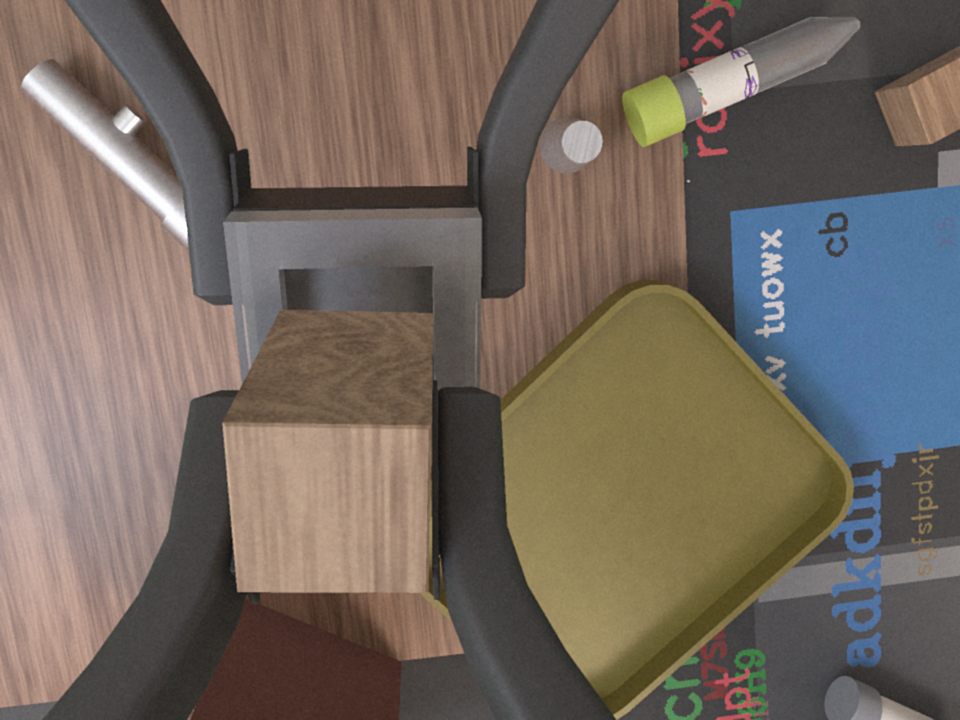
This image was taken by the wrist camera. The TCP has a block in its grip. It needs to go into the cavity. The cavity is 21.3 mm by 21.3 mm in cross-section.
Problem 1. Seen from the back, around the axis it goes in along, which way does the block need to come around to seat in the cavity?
Counterclockwise
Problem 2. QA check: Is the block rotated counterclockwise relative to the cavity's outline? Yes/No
No
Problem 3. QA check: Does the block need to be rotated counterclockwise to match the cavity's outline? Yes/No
Yes
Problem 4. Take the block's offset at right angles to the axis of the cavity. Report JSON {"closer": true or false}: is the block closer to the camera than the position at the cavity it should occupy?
{"closer": false}
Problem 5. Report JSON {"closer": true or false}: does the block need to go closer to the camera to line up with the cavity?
{"closer": true}
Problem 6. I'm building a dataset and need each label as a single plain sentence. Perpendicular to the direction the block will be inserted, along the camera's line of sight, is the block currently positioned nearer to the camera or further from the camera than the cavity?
It is positioned further from the camera.
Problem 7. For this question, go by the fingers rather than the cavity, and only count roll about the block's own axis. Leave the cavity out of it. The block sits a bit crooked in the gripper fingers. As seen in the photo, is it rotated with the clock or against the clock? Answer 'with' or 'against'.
with
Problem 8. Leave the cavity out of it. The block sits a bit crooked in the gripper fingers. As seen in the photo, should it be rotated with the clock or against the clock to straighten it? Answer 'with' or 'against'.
against
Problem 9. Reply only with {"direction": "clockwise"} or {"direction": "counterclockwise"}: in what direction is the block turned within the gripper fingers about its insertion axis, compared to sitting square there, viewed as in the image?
{"direction": "clockwise"}
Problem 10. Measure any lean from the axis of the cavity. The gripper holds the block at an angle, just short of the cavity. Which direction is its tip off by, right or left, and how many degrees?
Right, 3 degrees
